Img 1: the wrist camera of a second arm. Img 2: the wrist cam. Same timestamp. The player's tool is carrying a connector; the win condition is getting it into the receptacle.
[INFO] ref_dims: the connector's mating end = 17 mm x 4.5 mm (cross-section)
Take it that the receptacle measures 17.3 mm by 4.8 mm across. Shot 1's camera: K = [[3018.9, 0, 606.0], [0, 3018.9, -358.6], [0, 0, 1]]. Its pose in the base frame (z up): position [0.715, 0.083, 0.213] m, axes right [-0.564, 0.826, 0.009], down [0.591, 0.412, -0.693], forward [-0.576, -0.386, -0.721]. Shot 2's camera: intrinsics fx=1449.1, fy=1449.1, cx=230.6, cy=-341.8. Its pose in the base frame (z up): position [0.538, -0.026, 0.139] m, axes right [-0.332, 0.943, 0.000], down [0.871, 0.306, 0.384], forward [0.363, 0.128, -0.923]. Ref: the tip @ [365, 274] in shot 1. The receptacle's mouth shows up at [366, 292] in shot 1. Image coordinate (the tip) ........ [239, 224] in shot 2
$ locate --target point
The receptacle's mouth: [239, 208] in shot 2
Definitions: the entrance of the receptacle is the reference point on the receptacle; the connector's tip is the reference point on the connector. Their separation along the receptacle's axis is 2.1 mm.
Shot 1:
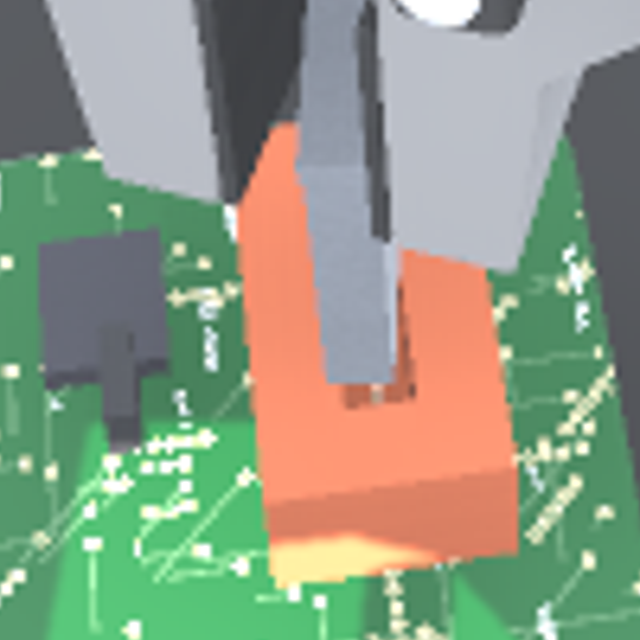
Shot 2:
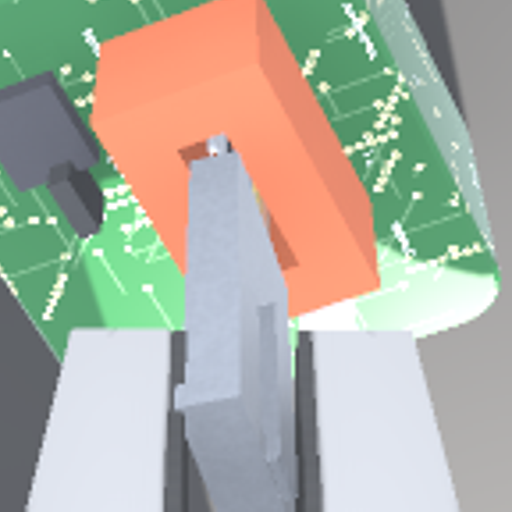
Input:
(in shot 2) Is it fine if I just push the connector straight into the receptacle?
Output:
Not yet. Turn the connector 9 degrees counterclockwise, as seen from its tail end. Then slide it straight in.
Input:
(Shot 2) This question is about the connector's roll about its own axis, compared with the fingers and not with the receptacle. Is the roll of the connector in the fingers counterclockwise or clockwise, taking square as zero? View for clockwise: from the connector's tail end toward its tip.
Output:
Counterclockwise
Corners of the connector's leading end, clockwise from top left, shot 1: [338, 169], [402, 168], [394, 386], [326, 386]
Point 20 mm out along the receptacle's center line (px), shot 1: [351, 122]
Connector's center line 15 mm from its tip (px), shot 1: [354, 147]
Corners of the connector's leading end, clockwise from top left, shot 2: [190, 159], [238, 148], [287, 286], [241, 296]
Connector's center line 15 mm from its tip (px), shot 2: [240, 360]
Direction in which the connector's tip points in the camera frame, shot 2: [0.00, -0.38, 0.92]
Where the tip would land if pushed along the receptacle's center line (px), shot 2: [239, 207]
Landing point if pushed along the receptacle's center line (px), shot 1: [367, 291]
